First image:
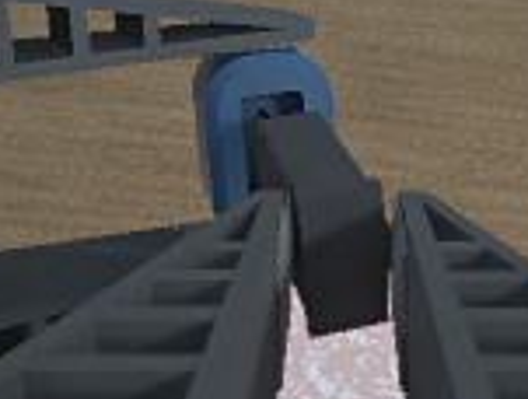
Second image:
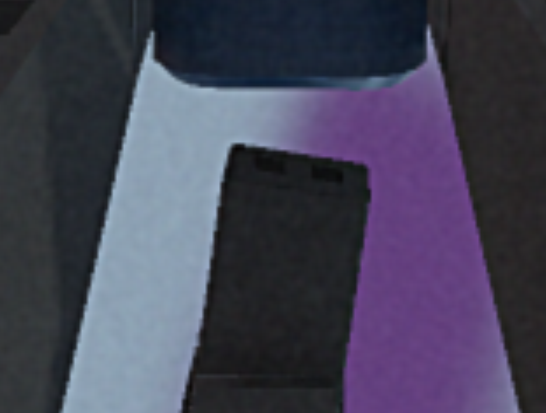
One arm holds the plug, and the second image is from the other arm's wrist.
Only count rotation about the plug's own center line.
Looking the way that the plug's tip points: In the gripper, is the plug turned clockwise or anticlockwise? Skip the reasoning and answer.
Anticlockwise

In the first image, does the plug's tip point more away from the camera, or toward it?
Away
